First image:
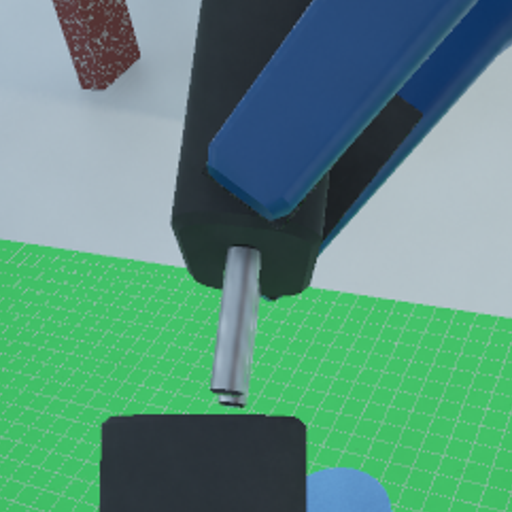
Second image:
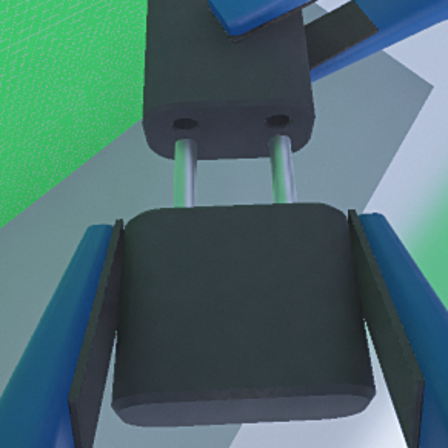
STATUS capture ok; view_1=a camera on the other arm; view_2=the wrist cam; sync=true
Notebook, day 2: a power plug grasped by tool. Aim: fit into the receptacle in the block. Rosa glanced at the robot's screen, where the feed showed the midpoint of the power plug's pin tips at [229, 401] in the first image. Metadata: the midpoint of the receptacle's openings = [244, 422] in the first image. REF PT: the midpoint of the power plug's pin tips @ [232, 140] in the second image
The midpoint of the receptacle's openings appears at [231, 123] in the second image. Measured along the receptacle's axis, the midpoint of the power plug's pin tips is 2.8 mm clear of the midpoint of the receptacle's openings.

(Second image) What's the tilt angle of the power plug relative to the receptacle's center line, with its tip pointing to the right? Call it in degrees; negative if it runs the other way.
0
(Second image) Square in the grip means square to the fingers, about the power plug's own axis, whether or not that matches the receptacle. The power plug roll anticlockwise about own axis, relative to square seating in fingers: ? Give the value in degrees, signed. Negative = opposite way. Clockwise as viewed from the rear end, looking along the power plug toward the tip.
0
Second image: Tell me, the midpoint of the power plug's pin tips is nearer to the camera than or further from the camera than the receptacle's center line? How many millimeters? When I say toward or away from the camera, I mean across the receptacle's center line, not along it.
2 mm further
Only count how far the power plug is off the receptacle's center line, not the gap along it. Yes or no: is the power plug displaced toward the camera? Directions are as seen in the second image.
No
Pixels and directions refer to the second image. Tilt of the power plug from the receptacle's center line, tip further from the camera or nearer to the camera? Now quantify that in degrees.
7° further
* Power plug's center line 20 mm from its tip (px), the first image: [247, 258]
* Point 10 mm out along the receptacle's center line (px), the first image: [245, 348]
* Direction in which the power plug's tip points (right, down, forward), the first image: [-0.12, 0.98, -0.13]
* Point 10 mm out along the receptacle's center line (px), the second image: [233, 168]
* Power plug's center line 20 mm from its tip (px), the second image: [236, 231]
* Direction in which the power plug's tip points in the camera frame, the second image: [-0.04, -0.77, 0.63]
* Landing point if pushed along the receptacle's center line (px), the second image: [232, 128]
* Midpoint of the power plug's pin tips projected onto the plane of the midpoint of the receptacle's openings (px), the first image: [229, 422]
